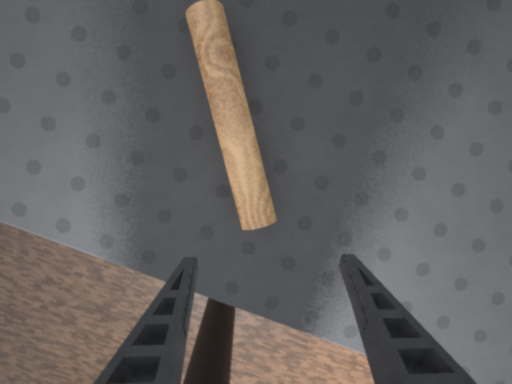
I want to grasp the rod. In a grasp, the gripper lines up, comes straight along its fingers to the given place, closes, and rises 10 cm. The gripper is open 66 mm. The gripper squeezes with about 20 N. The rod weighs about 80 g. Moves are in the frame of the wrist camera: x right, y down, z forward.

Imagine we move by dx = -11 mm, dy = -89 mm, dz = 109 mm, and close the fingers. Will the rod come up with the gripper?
Yes.

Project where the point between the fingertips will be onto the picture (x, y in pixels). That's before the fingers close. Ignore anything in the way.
(249, 123)

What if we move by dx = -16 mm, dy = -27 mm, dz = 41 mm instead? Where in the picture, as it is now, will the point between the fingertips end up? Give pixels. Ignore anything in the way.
(240, 200)

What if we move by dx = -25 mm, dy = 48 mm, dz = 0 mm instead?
(214, 364)

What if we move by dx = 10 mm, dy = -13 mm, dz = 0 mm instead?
(291, 234)

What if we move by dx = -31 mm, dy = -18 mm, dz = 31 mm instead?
(213, 217)

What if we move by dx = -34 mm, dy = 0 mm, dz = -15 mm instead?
(188, 270)

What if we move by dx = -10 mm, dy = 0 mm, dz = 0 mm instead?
(247, 261)

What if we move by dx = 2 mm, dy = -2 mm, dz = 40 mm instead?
(269, 241)

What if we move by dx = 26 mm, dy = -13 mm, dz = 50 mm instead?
(307, 222)
